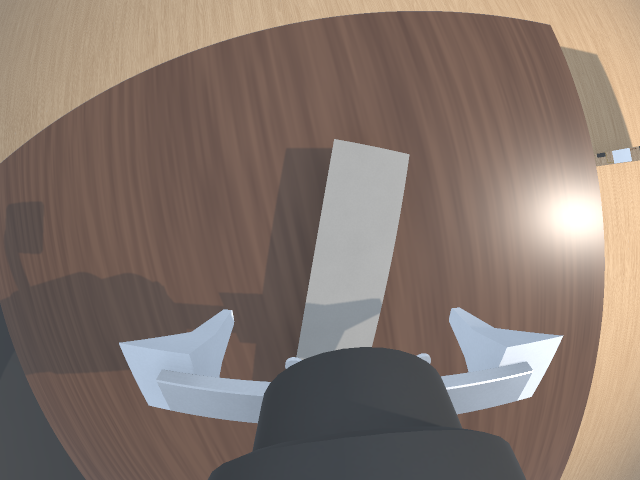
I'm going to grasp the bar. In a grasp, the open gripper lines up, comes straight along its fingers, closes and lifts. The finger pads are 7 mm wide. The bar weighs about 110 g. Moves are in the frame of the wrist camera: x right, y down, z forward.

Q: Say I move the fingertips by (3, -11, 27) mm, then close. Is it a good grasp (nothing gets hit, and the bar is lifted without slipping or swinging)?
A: Yes
